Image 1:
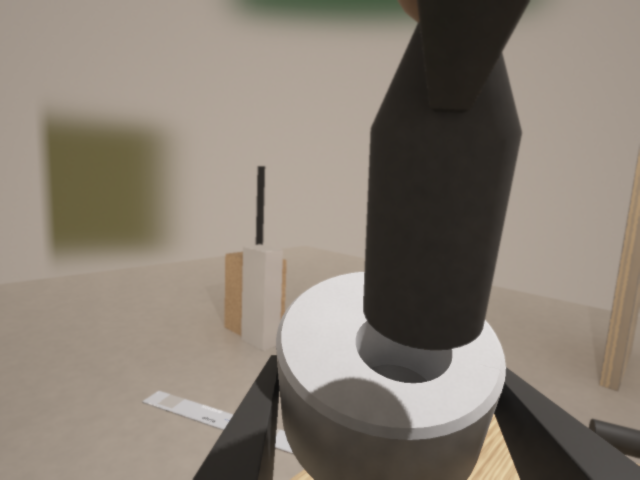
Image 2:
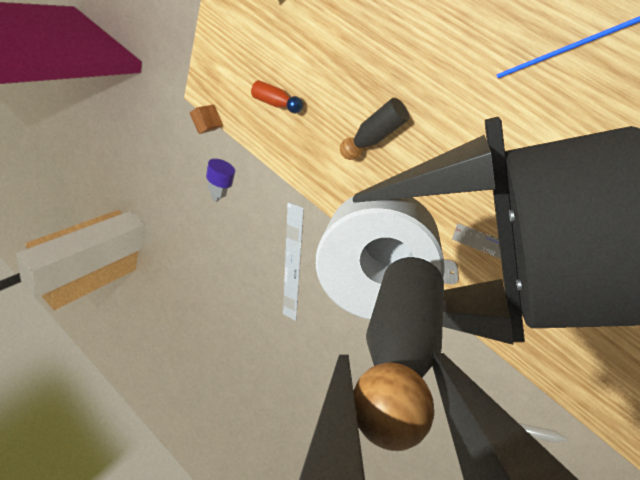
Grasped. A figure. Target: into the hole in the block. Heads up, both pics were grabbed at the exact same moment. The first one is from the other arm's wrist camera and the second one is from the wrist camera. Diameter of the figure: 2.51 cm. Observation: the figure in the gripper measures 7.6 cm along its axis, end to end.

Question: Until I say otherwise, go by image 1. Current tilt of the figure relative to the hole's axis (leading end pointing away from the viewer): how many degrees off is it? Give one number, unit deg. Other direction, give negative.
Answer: -5
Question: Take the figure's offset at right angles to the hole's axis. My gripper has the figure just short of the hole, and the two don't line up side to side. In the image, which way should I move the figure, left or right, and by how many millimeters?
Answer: Left, 3.0 mm
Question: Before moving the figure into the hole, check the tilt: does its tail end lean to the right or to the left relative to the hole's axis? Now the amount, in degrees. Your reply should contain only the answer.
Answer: 2 degrees left
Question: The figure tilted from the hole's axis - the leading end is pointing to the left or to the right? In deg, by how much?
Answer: 2 degrees right
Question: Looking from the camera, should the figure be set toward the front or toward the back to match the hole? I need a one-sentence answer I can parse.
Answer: It should be set toward the back.
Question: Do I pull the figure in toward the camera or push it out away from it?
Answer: Push it out away from the camera, 11.8 mm.
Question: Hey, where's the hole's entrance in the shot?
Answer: [402, 344]
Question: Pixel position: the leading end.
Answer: [420, 313]
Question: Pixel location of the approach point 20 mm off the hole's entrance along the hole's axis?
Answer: [411, 285]
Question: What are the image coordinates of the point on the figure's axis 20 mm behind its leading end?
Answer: [430, 228]
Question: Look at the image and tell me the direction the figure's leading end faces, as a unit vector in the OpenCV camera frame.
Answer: [0.02, 0.92, 0.40]
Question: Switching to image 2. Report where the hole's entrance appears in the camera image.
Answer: [386, 261]
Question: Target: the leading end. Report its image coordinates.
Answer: [412, 282]
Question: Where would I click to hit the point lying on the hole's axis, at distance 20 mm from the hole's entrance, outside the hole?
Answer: [384, 282]
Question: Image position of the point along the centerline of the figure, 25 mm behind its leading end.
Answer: [406, 318]
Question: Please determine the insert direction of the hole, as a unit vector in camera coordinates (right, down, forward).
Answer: [0.22, -0.41, 0.89]
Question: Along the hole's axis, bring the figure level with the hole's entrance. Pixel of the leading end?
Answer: [412, 259]
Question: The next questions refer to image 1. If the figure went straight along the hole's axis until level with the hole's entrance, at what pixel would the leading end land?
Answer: [409, 380]
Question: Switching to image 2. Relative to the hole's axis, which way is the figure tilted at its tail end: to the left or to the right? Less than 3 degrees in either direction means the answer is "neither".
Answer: left
